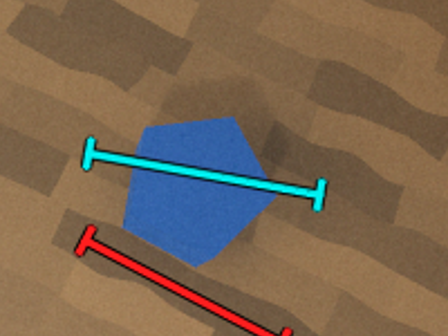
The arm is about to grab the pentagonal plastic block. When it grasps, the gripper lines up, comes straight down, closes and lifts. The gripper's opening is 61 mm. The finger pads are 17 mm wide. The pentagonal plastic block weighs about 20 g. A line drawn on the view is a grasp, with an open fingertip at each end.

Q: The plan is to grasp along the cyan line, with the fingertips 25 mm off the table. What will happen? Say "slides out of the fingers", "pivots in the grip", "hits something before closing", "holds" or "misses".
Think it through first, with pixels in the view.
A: Open fingertips: [88, 153] and [319, 195]
Way in: clear.
Between the pads: nothing. They close 3 mm short of it.
Answer: misses
